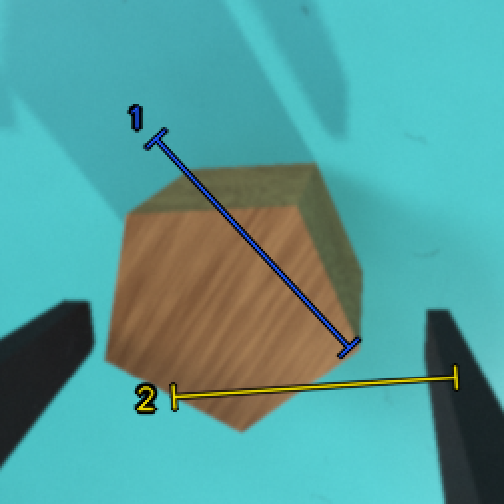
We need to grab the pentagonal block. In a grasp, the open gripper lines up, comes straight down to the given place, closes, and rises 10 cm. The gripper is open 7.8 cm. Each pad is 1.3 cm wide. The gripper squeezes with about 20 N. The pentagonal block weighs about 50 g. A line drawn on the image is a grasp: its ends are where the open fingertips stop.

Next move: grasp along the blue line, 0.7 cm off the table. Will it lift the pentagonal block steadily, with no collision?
Yes
